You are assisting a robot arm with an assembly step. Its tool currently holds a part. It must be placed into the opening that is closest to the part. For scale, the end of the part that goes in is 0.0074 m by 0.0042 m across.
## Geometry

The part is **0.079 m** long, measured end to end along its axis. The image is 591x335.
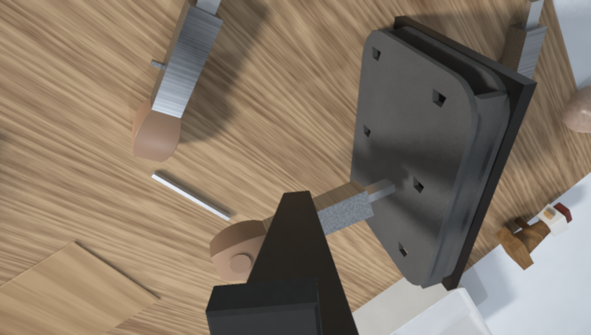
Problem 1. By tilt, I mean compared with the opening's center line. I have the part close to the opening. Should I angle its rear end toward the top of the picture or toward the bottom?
Top
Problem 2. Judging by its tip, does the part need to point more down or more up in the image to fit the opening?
down
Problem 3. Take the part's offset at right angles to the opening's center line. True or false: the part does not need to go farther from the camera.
True
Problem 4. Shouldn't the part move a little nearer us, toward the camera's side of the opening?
Yes
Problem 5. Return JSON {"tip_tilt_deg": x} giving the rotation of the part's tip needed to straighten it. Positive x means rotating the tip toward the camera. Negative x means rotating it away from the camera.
{"tip_tilt_deg": -9.3}
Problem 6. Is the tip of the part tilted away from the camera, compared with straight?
No
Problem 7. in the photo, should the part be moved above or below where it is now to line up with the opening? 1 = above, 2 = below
2
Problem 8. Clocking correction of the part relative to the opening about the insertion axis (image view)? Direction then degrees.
CW 18.1 deg
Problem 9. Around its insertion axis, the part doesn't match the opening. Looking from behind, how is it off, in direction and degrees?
Counter-clockwise by 18.1°
